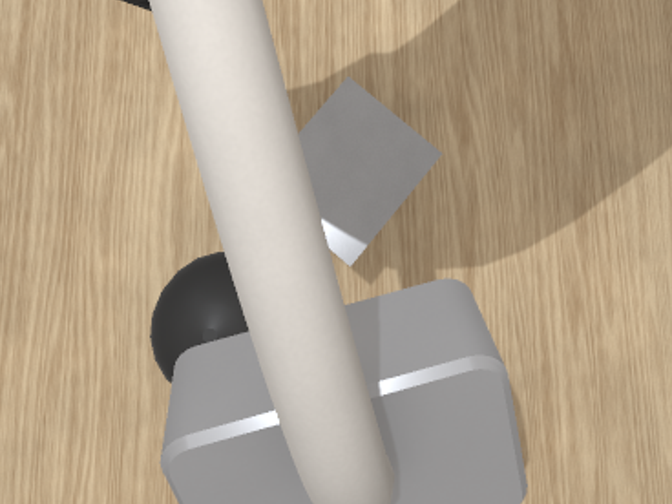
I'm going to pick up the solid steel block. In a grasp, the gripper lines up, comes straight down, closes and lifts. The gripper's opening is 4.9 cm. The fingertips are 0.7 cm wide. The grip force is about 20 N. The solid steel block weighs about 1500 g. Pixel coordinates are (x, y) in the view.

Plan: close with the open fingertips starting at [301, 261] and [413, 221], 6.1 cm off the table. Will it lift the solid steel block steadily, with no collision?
No.
